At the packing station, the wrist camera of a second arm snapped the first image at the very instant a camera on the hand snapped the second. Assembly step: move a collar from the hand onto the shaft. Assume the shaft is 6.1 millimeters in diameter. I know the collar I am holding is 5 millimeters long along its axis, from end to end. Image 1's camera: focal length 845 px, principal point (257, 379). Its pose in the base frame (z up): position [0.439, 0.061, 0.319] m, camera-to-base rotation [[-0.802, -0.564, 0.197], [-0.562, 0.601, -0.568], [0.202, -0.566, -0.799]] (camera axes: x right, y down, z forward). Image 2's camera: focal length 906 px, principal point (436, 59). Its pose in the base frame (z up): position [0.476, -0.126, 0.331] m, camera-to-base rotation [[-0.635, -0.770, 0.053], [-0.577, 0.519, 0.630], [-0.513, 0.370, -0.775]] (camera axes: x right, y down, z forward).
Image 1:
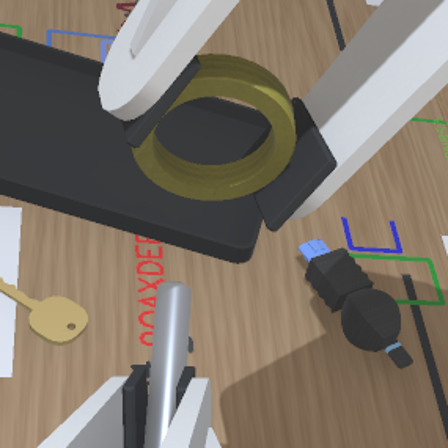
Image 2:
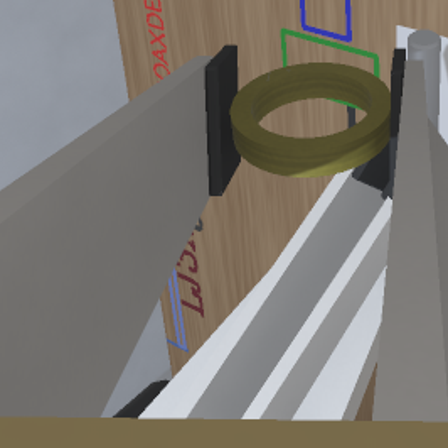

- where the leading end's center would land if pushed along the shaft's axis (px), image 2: (315, 147)
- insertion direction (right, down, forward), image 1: [-0.02, 0.89, -0.45]
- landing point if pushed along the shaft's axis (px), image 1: (213, 163)

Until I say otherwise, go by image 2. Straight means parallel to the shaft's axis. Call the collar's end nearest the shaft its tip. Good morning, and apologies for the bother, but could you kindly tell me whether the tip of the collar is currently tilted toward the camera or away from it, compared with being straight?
Toward

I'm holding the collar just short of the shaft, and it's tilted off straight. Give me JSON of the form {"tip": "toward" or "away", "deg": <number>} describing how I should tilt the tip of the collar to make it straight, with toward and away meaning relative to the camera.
{"tip": "away", "deg": 6}
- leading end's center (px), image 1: (214, 145)
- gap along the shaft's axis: 3 mm
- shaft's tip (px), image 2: (424, 37)
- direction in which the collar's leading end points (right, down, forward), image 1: [0.07, 0.86, -0.50]

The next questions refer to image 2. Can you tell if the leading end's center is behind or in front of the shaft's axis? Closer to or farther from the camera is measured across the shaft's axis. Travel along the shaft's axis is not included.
in front
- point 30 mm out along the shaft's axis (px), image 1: (183, 157)

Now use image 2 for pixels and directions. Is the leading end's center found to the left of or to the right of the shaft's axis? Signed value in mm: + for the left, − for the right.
18

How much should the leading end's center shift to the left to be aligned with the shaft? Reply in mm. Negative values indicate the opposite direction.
-18

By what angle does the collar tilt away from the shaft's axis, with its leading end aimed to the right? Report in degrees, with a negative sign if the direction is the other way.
1
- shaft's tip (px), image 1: (174, 288)
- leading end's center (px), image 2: (314, 130)

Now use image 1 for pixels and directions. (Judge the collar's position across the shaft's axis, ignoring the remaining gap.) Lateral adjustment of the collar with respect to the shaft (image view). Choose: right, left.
Left

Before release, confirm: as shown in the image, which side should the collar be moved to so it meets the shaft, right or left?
Left
